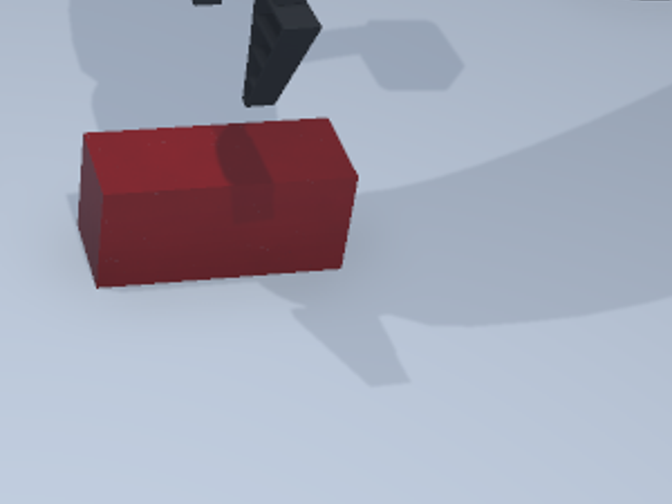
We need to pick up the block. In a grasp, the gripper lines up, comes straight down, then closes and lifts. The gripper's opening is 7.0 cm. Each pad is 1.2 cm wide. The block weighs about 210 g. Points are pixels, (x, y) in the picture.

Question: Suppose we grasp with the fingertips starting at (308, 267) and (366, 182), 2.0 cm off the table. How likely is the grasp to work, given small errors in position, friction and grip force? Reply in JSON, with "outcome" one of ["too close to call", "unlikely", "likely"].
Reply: {"outcome": "unlikely"}
